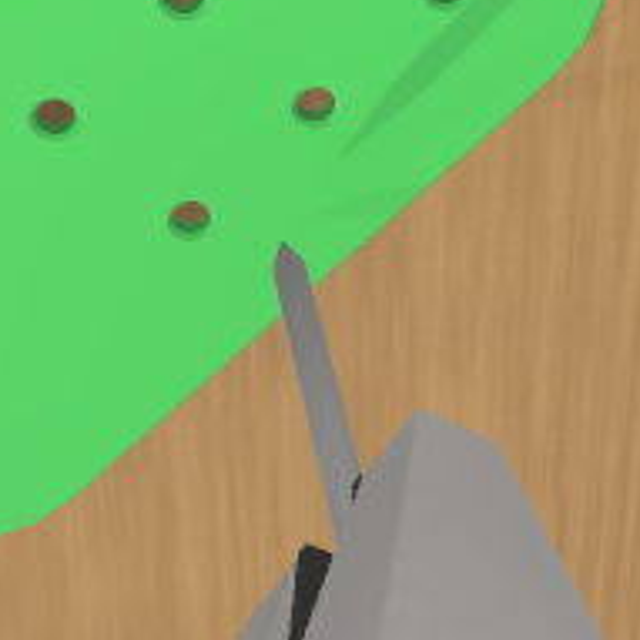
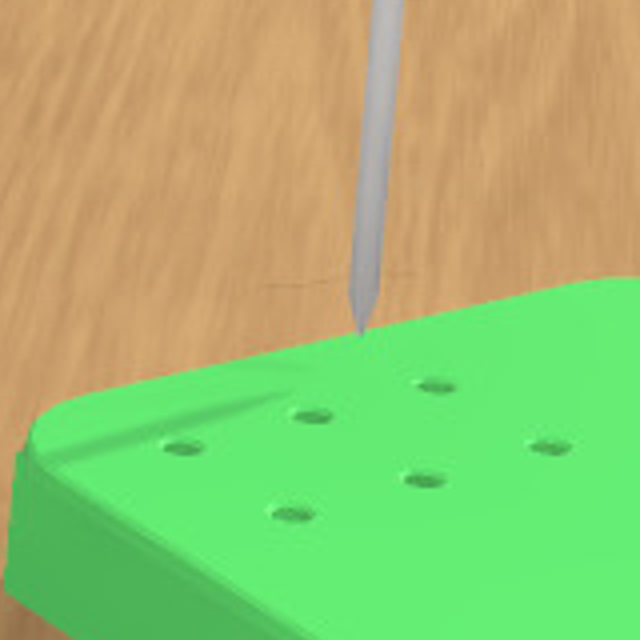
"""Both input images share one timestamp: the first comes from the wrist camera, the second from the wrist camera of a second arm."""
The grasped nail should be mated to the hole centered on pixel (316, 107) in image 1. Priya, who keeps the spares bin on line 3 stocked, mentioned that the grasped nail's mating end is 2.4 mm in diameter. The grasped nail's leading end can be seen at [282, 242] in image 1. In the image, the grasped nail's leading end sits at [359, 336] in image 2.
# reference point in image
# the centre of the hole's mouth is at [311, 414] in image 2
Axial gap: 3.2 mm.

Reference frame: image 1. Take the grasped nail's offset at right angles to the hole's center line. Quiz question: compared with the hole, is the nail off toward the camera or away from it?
Away from it

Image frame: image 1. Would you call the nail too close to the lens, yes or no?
No

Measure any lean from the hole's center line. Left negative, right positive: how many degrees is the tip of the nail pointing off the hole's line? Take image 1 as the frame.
-3.2°

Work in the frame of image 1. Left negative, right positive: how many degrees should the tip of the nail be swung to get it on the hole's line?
3.2°

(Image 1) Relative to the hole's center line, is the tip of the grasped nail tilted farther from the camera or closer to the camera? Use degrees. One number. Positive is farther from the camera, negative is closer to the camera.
+3.5

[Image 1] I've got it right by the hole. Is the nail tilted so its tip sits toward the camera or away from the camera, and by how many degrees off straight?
Tip away from the camera, 3.5°

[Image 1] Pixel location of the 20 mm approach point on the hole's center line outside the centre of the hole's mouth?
[349, 271]

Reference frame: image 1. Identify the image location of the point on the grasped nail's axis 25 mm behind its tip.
[337, 460]

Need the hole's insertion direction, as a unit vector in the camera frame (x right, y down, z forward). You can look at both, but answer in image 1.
[-0.18, -0.47, 0.86]

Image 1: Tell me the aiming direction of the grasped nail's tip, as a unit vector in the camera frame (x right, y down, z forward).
[-0.23, -0.40, 0.89]

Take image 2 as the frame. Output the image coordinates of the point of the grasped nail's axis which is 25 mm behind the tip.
[384, 39]

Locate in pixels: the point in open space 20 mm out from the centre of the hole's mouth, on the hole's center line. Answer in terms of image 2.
[343, 171]

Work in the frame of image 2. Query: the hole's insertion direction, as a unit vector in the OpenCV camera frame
[-0.04, 0.88, 0.48]

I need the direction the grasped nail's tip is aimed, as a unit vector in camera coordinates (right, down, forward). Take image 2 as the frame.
[0.02, 0.85, 0.53]

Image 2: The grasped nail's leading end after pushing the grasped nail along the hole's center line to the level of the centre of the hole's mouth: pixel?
[354, 372]

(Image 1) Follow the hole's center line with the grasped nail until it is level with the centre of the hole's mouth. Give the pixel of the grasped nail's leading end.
[279, 218]

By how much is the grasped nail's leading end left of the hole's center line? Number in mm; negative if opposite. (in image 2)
-3

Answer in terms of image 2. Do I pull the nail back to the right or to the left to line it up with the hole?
left

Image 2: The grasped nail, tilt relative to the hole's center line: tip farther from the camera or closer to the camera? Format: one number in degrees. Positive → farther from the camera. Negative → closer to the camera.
+3.9

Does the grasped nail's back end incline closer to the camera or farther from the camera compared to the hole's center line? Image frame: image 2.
Closer
